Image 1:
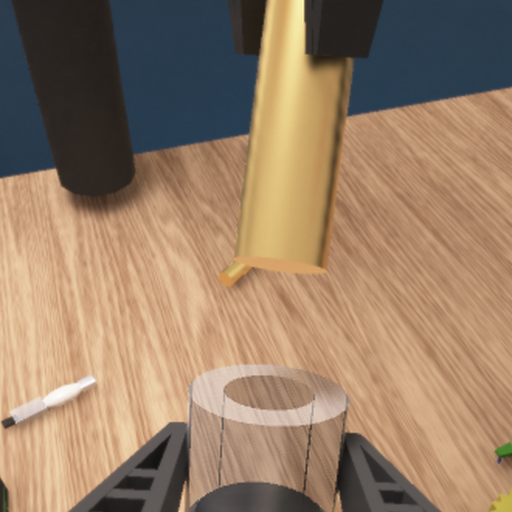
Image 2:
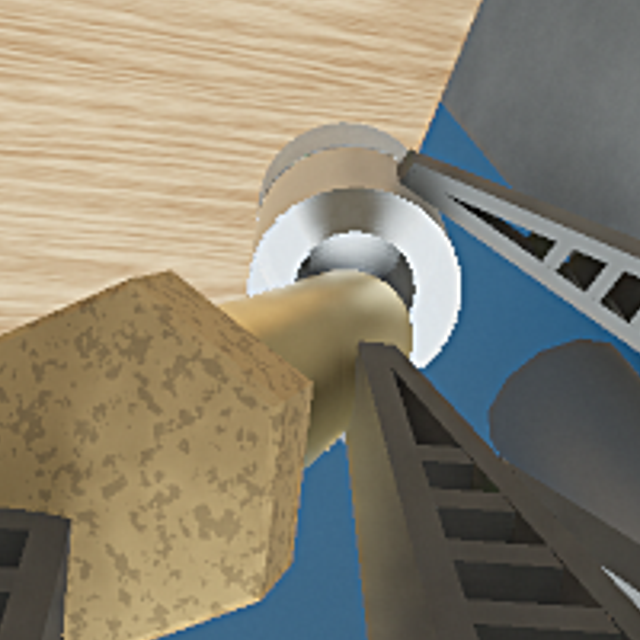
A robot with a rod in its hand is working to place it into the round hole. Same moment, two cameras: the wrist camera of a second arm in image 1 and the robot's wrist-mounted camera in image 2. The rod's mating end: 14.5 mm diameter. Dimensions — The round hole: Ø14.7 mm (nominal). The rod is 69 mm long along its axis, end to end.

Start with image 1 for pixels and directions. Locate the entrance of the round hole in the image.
(269, 391)
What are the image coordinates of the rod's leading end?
(279, 265)
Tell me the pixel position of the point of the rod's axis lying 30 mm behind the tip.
(305, 71)
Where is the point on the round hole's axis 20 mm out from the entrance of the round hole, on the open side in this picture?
(279, 268)
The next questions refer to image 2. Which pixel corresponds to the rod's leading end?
(345, 337)
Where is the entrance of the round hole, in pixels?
(354, 290)
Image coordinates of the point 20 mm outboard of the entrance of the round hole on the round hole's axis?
(361, 349)
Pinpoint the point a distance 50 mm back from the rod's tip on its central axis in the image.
(207, 416)
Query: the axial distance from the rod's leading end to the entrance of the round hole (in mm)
20.1 mm
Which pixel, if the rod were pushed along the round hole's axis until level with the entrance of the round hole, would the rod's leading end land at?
(340, 280)
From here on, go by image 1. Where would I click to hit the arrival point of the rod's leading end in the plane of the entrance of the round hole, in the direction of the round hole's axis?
(270, 386)
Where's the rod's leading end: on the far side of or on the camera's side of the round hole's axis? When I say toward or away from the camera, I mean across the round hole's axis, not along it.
far side
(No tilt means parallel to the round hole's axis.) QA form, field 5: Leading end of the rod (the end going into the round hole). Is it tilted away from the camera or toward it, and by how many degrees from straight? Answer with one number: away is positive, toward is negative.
-19°
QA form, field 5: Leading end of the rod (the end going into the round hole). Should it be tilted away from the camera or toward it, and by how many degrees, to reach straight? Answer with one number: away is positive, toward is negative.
19°
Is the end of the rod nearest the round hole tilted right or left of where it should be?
left
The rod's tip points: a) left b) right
a
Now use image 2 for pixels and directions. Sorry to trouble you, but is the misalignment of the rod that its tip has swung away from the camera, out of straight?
Yes
